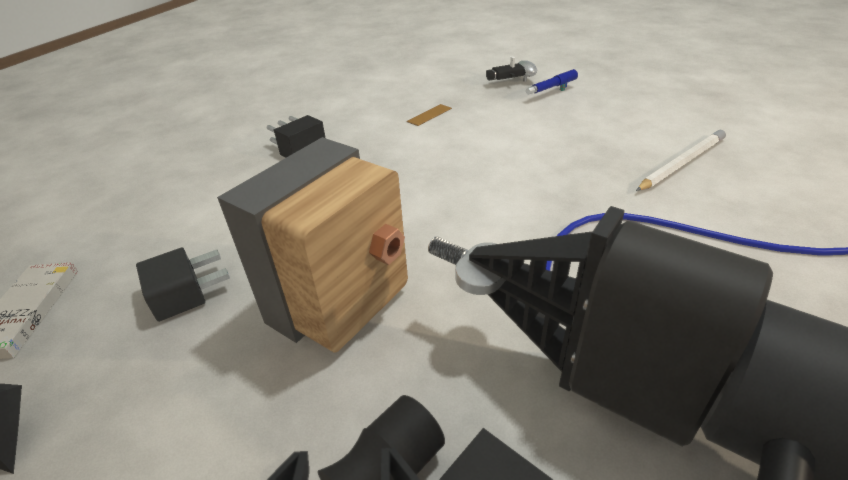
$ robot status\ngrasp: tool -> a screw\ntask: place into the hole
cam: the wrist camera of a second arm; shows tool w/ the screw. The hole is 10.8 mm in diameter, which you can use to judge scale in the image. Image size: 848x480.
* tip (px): (432, 244)
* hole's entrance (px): (393, 247)
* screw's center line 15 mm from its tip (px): (457, 255)
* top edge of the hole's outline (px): (397, 237)
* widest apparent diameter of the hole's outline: 21 px
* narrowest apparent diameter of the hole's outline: 11 px
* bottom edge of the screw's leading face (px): (429, 253)
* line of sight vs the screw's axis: 64°
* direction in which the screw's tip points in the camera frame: [-0.82, -0.36, 0.45]
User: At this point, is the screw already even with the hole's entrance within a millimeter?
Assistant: no
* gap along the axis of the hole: 15.7 mm
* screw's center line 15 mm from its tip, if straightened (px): (457, 254)
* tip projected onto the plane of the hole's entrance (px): (408, 234)
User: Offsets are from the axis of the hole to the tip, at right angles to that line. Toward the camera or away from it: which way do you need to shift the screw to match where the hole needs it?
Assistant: Toward
